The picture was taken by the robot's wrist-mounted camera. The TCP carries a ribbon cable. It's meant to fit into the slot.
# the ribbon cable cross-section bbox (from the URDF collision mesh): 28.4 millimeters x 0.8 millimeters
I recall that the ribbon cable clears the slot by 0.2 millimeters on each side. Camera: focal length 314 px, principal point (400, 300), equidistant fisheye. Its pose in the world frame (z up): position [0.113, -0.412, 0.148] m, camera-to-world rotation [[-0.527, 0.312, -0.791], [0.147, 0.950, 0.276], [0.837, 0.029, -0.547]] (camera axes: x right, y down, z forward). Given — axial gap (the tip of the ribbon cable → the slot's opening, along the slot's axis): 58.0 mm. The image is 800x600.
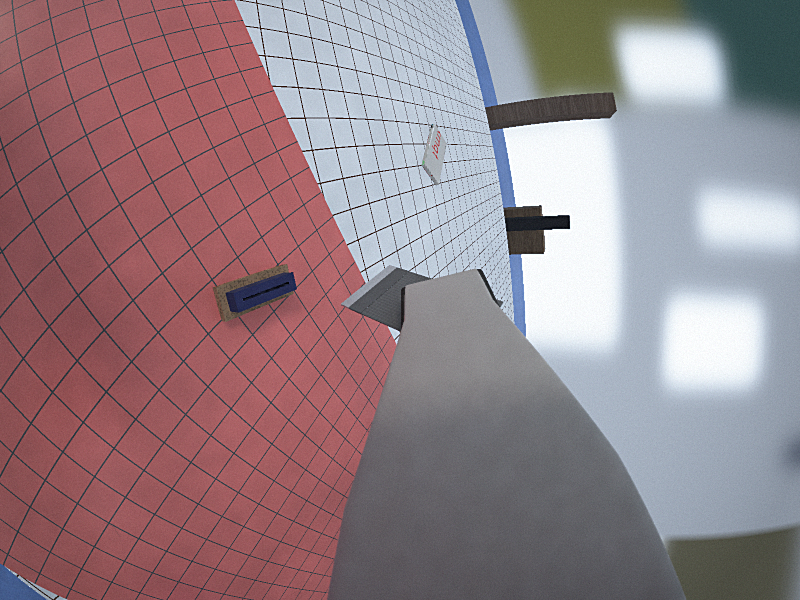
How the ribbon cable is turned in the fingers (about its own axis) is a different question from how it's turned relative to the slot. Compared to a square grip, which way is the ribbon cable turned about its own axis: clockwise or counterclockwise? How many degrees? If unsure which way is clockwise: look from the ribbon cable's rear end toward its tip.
1 degree clockwise
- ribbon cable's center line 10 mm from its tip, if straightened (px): (387, 283)
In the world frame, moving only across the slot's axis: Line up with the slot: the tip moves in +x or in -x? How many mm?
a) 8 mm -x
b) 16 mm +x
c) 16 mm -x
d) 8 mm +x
d
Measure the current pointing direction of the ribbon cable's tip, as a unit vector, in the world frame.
[-0.09, -0.26, -0.96]
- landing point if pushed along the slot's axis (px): (279, 284)
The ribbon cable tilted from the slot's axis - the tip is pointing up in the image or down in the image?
up
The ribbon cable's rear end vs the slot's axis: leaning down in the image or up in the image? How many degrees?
16 degrees down
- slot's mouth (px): (267, 291)
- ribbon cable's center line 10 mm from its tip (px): (386, 291)
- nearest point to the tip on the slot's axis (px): (353, 292)
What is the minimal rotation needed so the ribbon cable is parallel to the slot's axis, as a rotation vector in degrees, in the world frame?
[15, -5, 0]
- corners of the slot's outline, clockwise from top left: (243, 298), (288, 281), (289, 284), (243, 301)
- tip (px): (366, 283)
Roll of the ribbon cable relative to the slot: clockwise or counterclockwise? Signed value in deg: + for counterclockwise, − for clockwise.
17
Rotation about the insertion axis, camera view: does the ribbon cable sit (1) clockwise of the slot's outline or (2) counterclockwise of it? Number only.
2
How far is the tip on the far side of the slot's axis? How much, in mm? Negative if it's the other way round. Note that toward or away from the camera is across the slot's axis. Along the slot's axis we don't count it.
7
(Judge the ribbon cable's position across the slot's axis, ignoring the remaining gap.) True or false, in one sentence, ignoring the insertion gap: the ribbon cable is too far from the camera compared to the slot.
True, it is too far from the camera.
